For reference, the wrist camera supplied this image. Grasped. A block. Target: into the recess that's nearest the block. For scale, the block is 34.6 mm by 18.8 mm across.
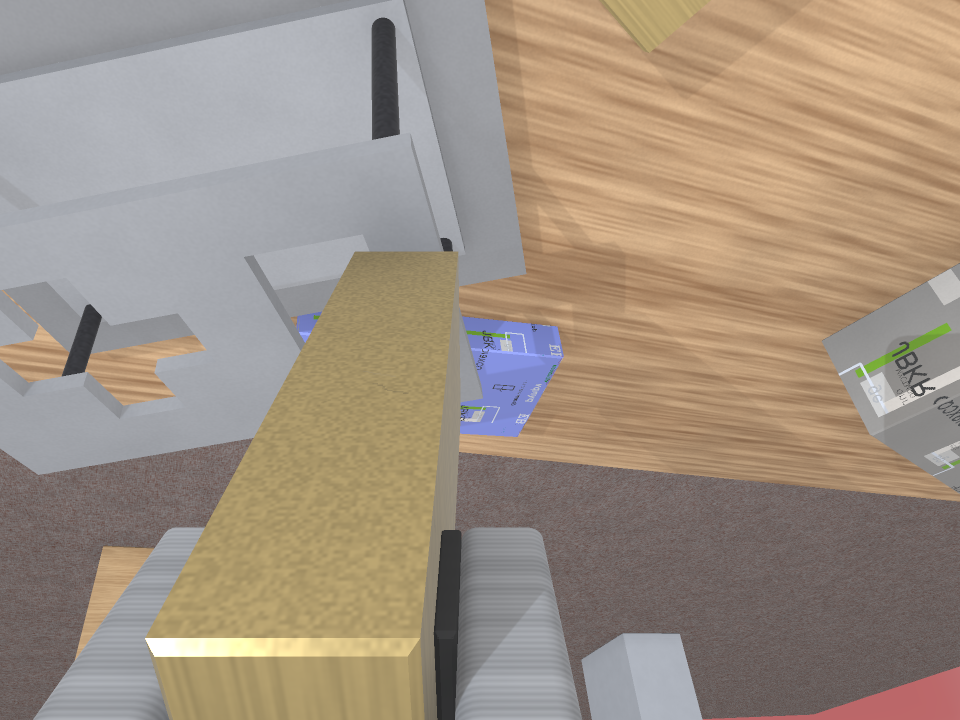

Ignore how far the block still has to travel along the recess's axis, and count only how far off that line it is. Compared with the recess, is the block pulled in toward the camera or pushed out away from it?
Pulled in
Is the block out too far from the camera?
No
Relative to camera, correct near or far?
Far
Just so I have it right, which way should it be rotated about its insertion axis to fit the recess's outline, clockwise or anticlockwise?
Anticlockwise
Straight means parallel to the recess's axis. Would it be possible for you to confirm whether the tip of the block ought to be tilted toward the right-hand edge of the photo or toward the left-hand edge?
It ought to be tilted toward the left-hand edge.
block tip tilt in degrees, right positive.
8
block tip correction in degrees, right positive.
-8
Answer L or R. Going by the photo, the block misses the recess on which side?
R
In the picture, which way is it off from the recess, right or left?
right
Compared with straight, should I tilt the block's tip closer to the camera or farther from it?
Closer to the camera.
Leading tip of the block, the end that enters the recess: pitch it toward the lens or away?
Toward the lens
